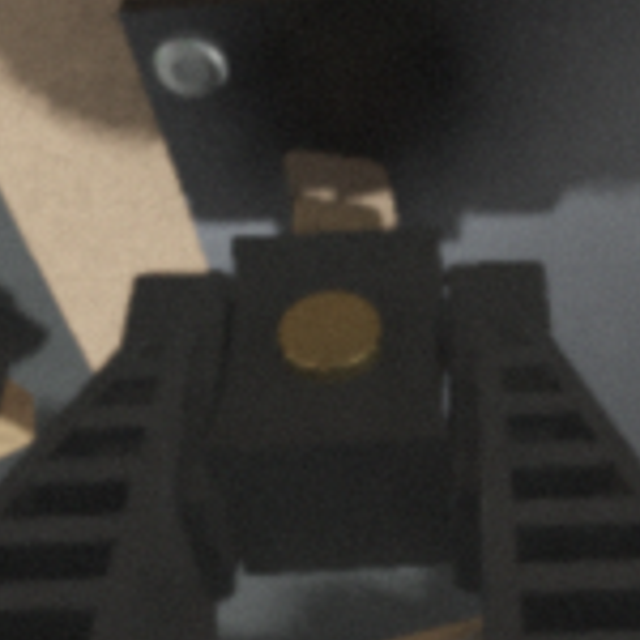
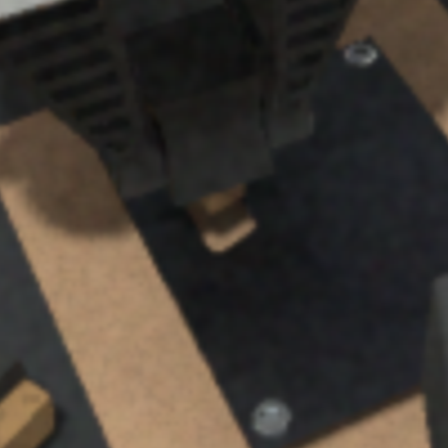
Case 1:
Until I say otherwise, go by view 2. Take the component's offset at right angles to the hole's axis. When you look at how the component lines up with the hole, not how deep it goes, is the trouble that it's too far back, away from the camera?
Yes
